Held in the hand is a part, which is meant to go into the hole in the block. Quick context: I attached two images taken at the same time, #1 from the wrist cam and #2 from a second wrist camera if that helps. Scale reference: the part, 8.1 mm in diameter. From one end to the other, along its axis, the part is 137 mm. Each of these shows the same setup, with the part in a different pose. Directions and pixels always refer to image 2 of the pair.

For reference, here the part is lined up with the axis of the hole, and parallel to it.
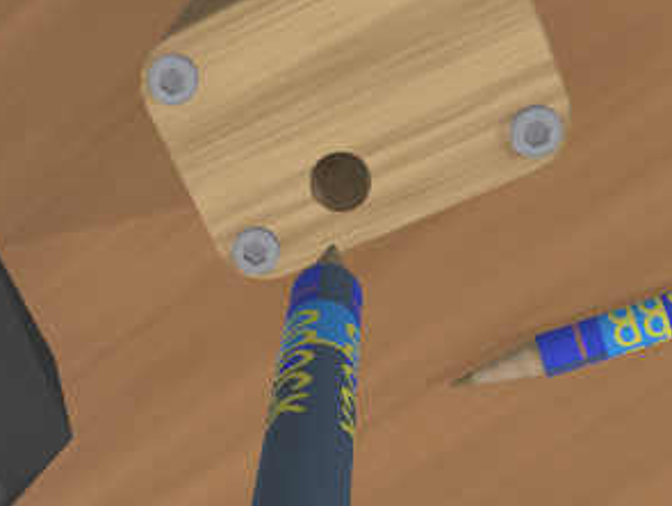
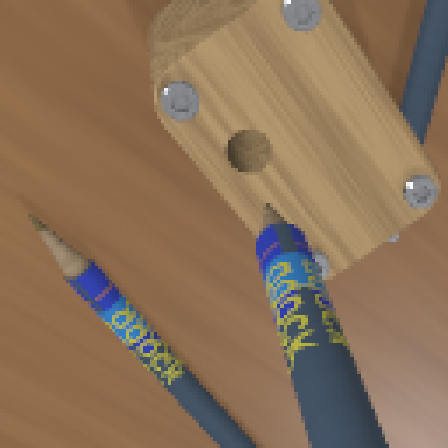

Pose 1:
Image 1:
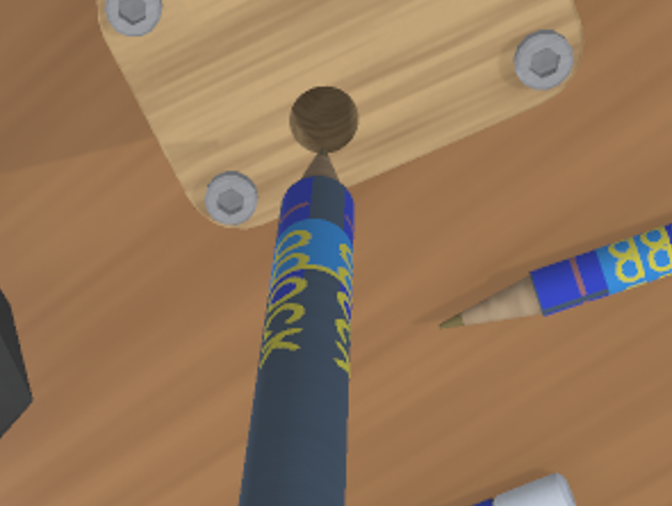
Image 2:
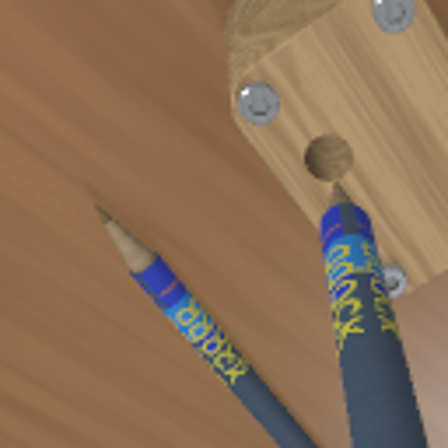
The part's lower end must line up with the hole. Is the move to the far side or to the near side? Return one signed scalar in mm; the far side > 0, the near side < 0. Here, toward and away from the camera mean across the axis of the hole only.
0
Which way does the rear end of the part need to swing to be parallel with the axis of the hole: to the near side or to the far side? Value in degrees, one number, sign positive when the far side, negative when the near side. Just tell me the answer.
1

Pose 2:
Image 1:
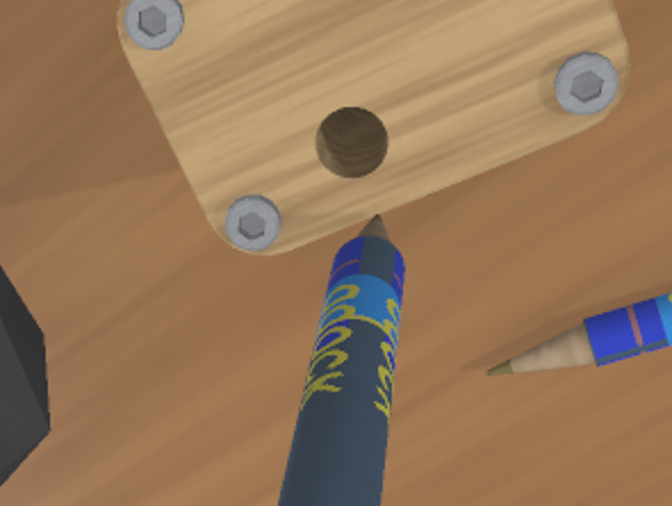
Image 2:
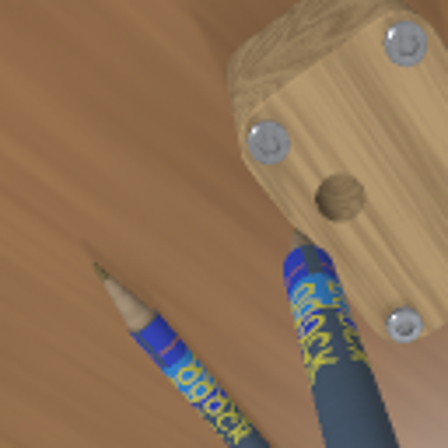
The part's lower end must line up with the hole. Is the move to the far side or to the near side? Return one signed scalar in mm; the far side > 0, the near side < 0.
-2
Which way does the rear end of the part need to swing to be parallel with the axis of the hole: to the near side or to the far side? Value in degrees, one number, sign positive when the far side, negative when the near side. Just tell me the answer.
0
